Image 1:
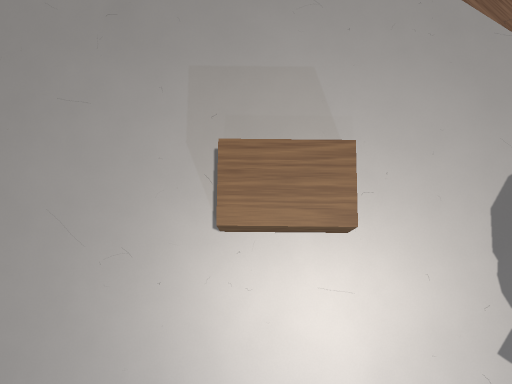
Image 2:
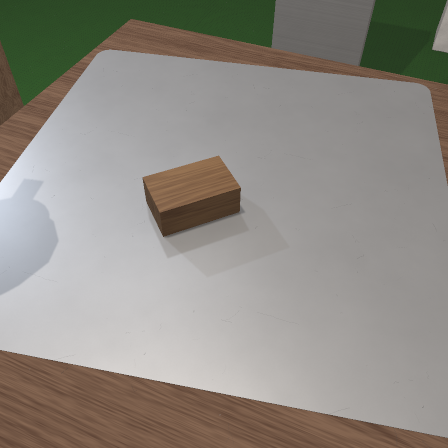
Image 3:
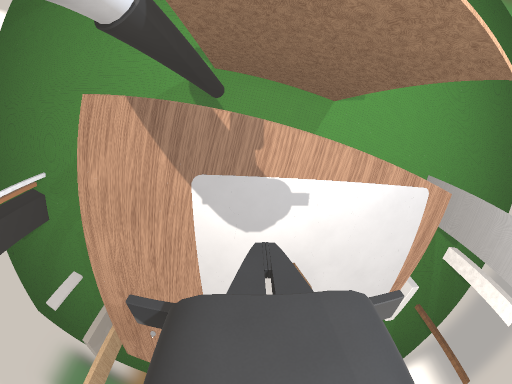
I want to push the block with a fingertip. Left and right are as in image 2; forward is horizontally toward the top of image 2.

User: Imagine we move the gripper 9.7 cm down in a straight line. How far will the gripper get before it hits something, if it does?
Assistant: All the way
